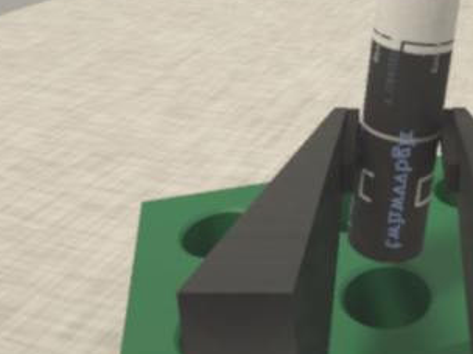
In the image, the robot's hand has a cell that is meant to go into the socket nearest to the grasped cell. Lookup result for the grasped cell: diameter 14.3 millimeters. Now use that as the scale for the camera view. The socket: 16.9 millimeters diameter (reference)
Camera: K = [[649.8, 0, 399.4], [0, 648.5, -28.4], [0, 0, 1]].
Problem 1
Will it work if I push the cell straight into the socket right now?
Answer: Not yet. Tilt the cell's upper end 7° left, pivoting on its leading end. Then push it straight in.
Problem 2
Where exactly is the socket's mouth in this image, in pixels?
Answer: [387, 292]
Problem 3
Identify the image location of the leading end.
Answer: [385, 240]
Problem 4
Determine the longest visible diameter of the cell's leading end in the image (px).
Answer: 77 px
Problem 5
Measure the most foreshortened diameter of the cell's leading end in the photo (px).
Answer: 45 px
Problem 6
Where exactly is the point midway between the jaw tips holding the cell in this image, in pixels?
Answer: [399, 121]
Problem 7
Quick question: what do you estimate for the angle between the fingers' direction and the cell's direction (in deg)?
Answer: 96°
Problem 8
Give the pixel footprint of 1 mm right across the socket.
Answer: 5.3
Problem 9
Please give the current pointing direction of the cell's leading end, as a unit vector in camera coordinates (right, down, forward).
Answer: [-0.13, 0.97, 0.18]
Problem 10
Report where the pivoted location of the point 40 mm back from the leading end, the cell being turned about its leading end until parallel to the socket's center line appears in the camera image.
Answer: [384, 35]
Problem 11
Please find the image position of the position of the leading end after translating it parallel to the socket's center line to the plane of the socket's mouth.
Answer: [385, 293]
